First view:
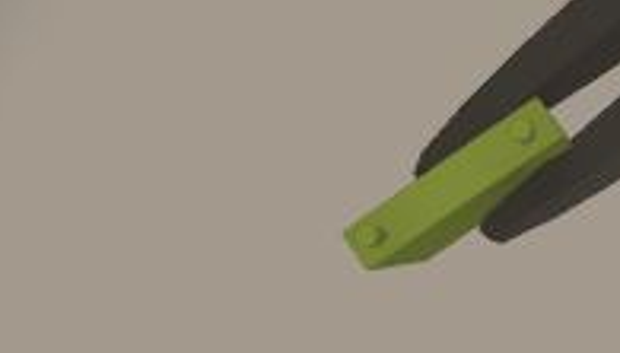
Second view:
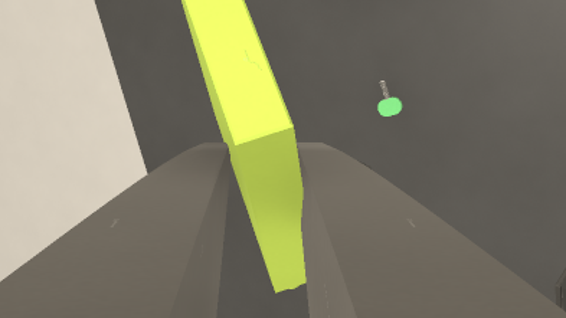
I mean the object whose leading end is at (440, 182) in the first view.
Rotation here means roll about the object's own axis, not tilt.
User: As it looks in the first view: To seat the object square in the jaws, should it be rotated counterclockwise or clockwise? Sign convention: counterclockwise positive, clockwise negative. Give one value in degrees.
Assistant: 17
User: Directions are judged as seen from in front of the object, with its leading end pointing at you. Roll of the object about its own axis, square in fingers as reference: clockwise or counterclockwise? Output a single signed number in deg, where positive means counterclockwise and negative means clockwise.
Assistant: -17
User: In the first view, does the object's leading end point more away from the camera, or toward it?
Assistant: Toward
